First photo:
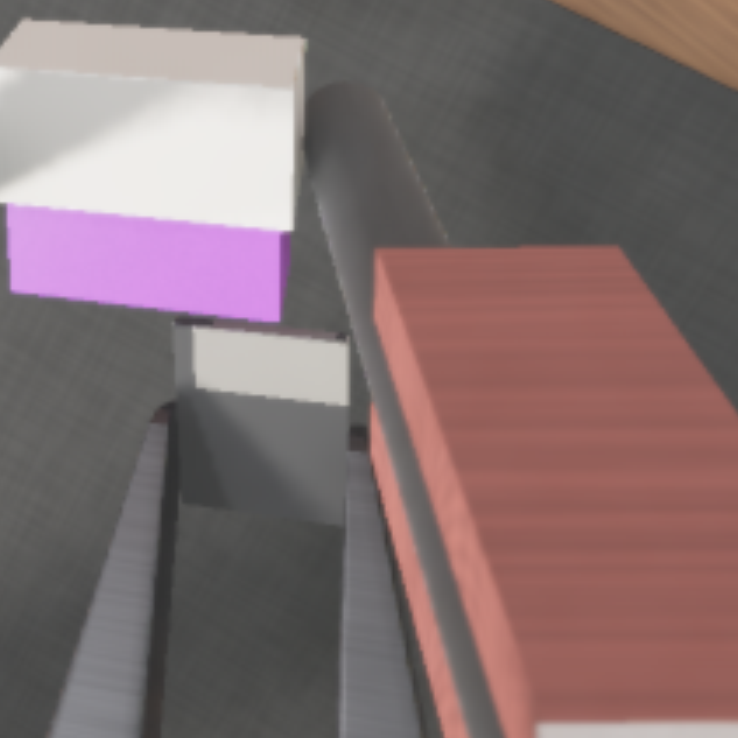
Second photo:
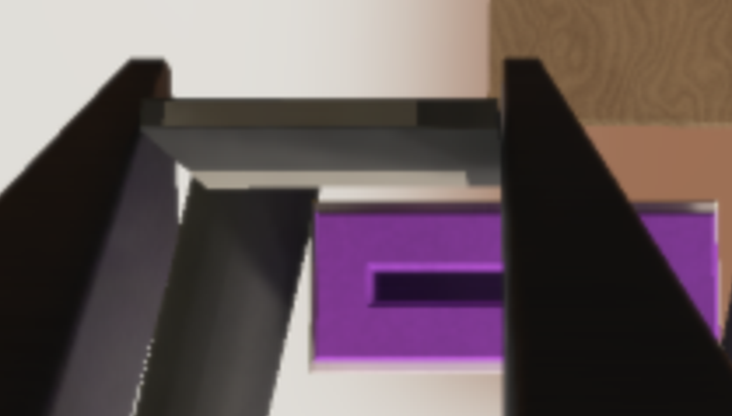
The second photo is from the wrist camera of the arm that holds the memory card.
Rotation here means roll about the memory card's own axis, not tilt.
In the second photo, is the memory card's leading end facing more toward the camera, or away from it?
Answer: away
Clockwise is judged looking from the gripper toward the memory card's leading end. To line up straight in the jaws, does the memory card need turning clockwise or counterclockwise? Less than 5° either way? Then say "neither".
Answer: neither
